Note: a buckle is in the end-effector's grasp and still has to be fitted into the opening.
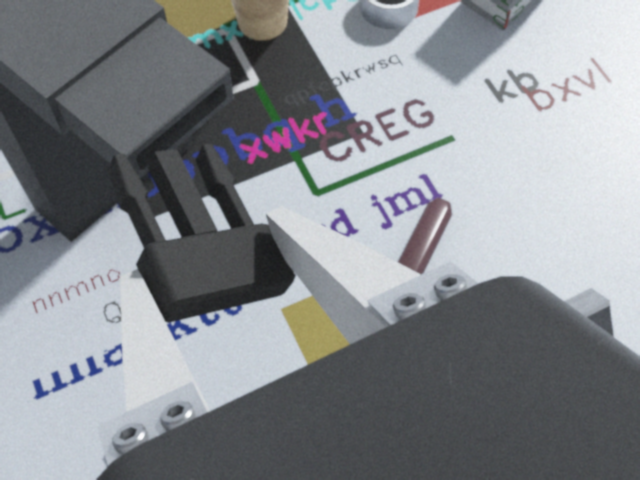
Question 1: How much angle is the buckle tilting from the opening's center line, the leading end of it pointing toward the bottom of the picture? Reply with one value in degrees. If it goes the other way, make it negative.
-21

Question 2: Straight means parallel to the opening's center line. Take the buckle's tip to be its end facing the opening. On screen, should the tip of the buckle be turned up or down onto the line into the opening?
down

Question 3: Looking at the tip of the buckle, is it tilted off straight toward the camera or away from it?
Away

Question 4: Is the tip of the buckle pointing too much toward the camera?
No

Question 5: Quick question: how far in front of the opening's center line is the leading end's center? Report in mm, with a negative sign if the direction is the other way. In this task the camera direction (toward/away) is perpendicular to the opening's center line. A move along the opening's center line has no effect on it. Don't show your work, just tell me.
+6.7

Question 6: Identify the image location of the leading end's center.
(161, 157)

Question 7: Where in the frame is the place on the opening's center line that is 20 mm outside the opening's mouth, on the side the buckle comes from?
(238, 170)

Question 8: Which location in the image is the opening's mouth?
(182, 126)

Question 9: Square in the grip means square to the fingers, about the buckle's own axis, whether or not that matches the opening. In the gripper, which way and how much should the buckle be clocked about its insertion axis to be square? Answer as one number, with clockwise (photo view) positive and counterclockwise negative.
-27°

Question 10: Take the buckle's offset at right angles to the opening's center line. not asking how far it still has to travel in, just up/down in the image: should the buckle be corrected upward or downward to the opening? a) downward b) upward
b

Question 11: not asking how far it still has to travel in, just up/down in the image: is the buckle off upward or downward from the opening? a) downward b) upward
a

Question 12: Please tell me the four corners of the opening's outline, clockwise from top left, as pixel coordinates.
(135, 156), (224, 81), (227, 98), (140, 172)

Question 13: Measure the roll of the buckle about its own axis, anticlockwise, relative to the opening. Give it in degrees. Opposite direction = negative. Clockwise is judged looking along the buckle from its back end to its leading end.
-27

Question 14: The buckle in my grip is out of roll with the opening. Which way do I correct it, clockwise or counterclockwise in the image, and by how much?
Counterclockwise, by 27°.

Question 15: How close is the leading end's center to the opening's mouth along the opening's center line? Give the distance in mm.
4.7 mm

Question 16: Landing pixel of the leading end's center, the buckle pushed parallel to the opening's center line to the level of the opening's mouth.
(148, 146)

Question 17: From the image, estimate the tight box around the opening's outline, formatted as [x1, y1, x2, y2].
[135, 81, 227, 172]

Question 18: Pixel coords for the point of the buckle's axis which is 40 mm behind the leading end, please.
(228, 292)

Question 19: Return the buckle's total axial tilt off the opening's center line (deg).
21°
